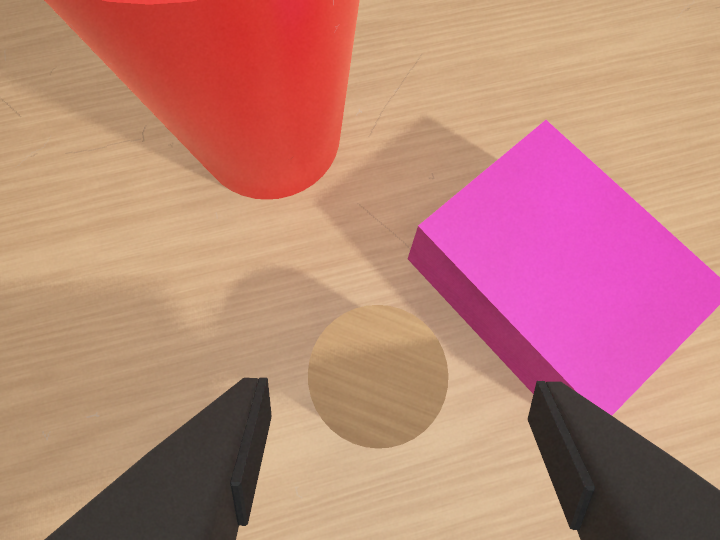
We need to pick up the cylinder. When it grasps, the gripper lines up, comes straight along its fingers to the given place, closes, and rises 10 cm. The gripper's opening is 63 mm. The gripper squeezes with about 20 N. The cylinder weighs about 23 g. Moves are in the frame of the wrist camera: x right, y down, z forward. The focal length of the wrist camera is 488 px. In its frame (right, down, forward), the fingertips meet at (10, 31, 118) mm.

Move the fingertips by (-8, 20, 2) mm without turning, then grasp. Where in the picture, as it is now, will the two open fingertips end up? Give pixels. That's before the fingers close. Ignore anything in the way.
(239, 474) and (495, 477)

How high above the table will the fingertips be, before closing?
40 mm

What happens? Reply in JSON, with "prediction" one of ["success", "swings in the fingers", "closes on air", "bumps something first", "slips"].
{"prediction": "closes on air"}
